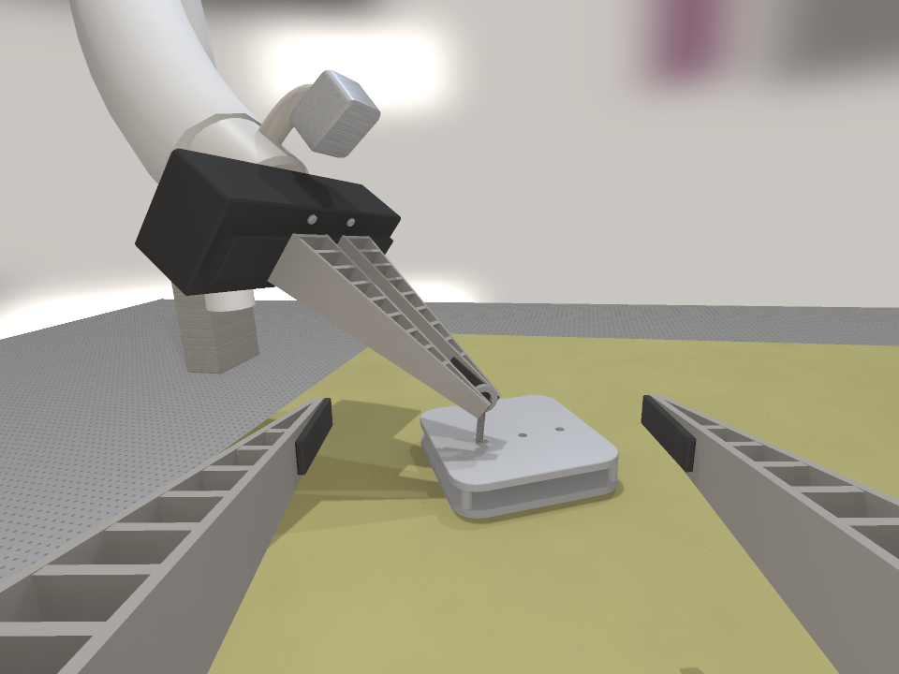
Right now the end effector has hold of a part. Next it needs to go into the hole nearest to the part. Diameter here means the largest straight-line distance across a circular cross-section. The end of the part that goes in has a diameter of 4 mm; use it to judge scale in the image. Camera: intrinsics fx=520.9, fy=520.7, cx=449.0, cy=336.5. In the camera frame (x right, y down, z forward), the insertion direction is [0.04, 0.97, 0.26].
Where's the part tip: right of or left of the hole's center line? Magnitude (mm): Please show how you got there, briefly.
Bottom at (478, 441), hole at (483, 441)
Gap along the axis ≈ 0.9 mm
Pushed straight in, it lands at (478, 443)
Its miss has a component of 4.9 px left
Scale that way ≈ 1.97 px/mm
Offset = 4.9 / 1.97 = 2.5 mm
Final answer: 2.5 mm left
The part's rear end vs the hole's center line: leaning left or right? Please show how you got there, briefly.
Bottom at (478, 441)
30 mm back along its center line: (484, 386)
If it were straight, that would be at (477, 386)
The difference has a component of 7.1 px right
At about 2.04 px/mm, that's 7.1 / 2.04 = 3.5 mm
Its rear end leans asin(3.5 / 30) = 7° that way, so its bottom points left
Final answer: Right
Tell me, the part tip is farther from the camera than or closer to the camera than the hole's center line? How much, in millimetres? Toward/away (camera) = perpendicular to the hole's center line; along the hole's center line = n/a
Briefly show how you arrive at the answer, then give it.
Bottom at (478, 441), hole at (483, 441)
Gap along the axis ≈ 0.9 mm
Pushed straight in, it lands at (478, 443)
Its miss has a component of 1.9 px closer to the camera
Scale that way ≈ 0.9 px/mm
Offset = 1.9 / 0.9 = 2.1 mm
Final answer: 2.1 mm closer
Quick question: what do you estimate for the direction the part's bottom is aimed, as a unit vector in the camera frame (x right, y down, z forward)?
[-0.08, 0.96, 0.28]
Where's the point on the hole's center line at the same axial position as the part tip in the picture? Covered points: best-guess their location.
(483, 439)
